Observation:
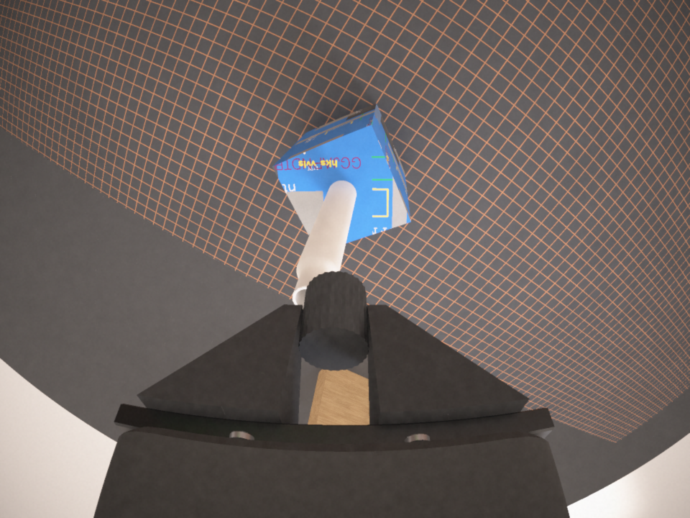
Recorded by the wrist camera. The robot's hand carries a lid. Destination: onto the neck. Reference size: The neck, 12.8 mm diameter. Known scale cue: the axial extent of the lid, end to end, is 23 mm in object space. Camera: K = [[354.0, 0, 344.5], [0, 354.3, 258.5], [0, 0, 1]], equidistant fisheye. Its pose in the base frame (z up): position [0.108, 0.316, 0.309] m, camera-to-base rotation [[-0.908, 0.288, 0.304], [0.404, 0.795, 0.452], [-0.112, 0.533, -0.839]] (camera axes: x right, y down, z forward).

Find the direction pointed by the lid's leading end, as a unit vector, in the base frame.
[0.06, -0.11, -0.99]
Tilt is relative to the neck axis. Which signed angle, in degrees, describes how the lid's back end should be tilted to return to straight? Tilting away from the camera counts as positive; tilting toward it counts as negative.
-3°
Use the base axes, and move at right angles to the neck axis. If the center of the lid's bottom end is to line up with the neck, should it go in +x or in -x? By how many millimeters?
15.7 mm +x
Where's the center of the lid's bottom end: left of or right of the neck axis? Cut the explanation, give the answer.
right
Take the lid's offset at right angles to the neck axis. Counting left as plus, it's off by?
-8.6 mm
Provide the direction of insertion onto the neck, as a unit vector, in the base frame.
[0.00, 0.00, -1.00]
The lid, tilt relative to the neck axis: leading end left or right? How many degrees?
7 deg left
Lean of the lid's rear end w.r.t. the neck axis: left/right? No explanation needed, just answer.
right
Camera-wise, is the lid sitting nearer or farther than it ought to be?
nearer
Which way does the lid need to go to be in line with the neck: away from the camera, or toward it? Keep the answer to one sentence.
It needs to go away from the camera.
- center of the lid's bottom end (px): (335, 294)
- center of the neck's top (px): (308, 300)
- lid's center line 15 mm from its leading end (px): (334, 328)
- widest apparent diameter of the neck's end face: 34 px
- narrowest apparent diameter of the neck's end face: 26 px
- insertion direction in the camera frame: [0.11, -0.53, 0.84]
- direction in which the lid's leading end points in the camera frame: [0.01, -0.60, 0.80]
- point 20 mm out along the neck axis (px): (297, 337)
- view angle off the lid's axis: 43 deg
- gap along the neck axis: 10.4 mm
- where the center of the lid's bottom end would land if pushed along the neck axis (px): (339, 276)
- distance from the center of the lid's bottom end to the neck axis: 16.8 mm
